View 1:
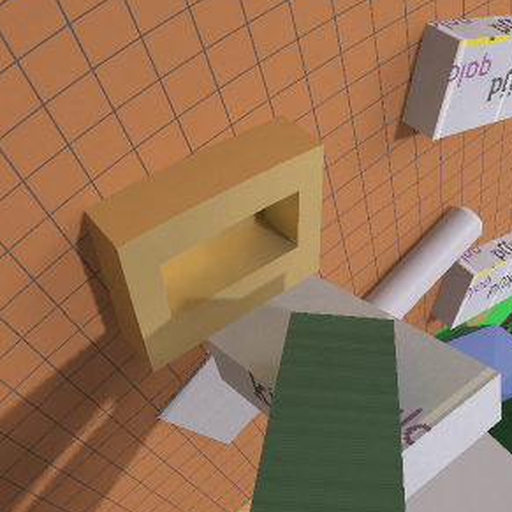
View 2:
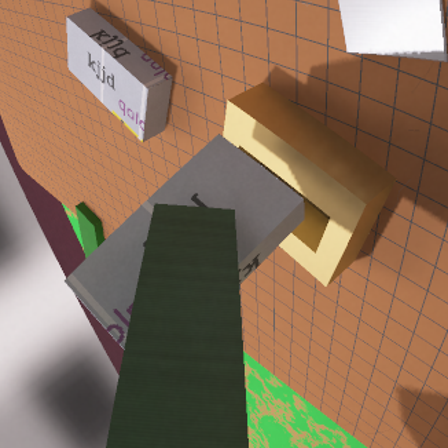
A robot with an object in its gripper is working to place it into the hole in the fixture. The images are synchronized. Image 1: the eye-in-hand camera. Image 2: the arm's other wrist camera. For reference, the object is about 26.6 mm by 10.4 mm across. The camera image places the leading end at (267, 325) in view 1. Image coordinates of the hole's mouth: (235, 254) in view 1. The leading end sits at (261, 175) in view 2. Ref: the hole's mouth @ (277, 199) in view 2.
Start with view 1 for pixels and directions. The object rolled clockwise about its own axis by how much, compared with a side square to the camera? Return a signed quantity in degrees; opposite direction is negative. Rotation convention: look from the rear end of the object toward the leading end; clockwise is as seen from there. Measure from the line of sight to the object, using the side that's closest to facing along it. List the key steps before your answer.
Across its leading end, its midline runs from (213, 358) to (317, 294)
Square to the camera, that would run from (232, 380) to (303, 270)
So it's rolled about 32° clockwise
Final answer: 32
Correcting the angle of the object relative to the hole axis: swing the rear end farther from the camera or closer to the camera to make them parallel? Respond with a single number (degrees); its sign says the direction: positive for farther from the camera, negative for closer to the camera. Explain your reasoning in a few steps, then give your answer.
If it were straight, the object would be seen about 59° from end-on
It's seen about 41° from end-on
Its rear end leans 59 - 41 = 18° closer to the camera, so its leading end points farther from the camera
Final answer: 18
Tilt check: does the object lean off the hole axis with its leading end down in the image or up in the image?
Down
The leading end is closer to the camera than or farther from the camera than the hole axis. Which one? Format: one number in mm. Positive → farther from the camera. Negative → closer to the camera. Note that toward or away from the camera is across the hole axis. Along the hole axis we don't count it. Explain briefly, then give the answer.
View 1: leading end at (267, 325), hole at (235, 254)
View 2: leading end at (261, 175), hole at (277, 199)
Let g be the gap along the axis, d the offset away from view 1's camera, and s the offset downward in view 1
s ≈ 5.6 mm
In view 1 it looks 14.6 mm out along the axis: 0.79 g + 0.61 d - 0.02 s = 14.6
In view 2 it looks -0.2 mm out along the axis: 0.82 g - 0.36 d - 0.45 s = -0.2
Solving: g = 8.6 mm, d = 13.0 mm
Final answer: 13.0
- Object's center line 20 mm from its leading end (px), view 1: (328, 365)
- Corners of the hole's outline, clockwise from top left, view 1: (159, 265), (298, 190), (298, 246), (172, 320)
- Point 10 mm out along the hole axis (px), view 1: (266, 283)
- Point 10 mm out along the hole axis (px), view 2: (251, 217)
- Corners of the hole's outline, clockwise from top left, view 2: (239, 144), (330, 217), (315, 253), (232, 183)
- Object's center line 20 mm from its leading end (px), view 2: (201, 234)
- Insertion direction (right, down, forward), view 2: [0.72, -0.54, 0.42]
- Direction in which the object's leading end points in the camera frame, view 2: [0.71, -0.70, 0.12]
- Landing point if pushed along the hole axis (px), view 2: (285, 159)
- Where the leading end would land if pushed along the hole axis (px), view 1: (242, 300)
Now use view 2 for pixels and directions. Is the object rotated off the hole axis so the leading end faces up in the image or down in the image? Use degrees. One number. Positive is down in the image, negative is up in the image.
-9
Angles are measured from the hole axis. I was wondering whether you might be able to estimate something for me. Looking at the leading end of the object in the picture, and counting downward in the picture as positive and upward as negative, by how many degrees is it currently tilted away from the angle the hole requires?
-9°
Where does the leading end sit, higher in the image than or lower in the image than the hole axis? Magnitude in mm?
7.0 mm higher
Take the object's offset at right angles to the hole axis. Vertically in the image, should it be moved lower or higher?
Lower
